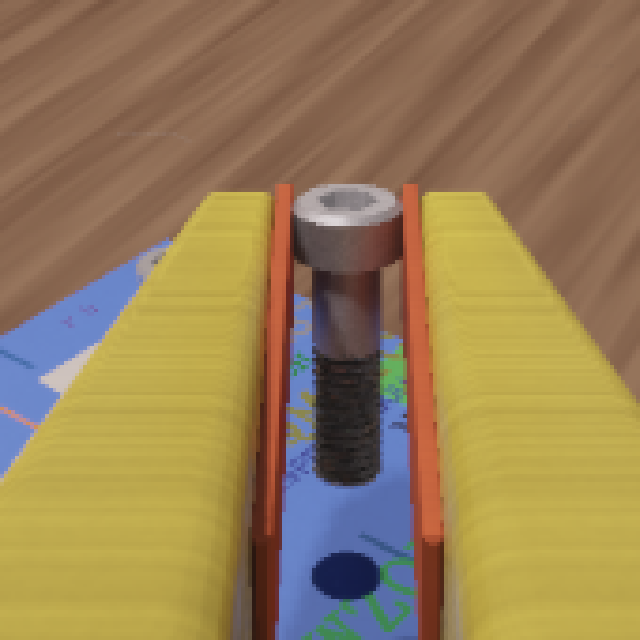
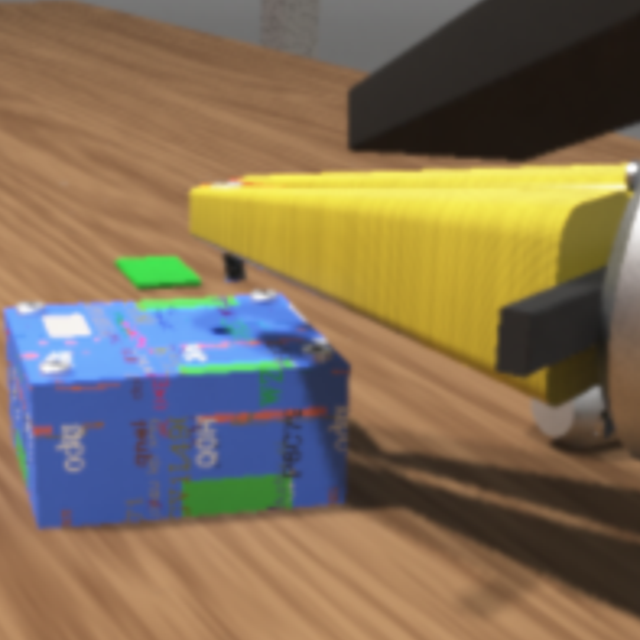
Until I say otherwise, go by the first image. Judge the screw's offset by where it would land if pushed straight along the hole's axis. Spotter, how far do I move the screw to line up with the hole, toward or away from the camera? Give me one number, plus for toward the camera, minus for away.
-4 mm
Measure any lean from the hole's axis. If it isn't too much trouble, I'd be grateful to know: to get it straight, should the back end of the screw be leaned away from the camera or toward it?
Toward
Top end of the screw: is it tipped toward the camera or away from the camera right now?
away
